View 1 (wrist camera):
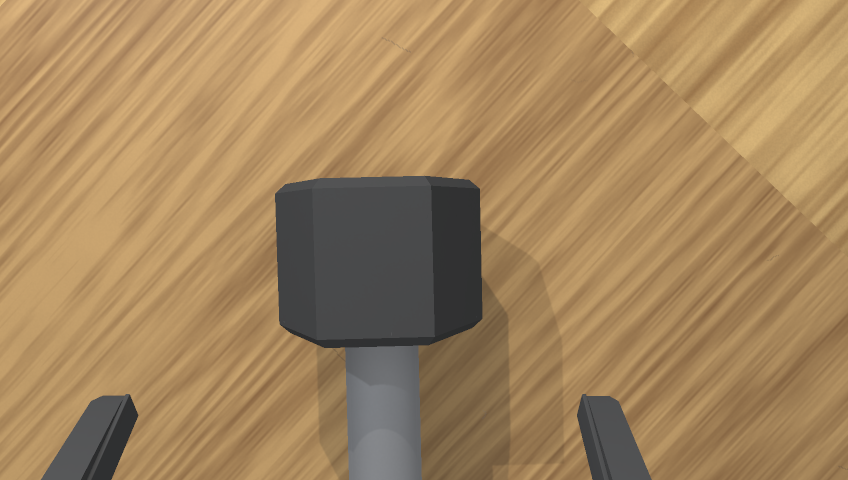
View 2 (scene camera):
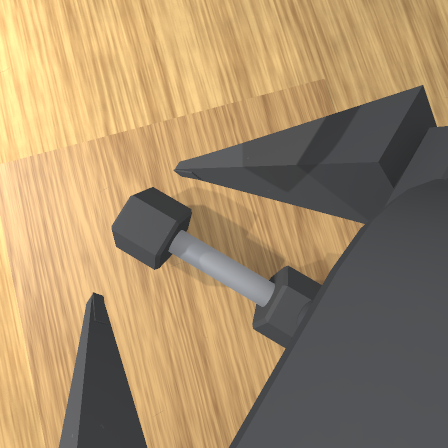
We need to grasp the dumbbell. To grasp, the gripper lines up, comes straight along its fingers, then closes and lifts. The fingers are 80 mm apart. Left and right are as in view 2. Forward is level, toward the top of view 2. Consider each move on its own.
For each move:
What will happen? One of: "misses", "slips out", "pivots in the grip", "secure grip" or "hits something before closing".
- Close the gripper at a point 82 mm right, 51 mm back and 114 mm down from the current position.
pivots in the grip
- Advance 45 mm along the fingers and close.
misses
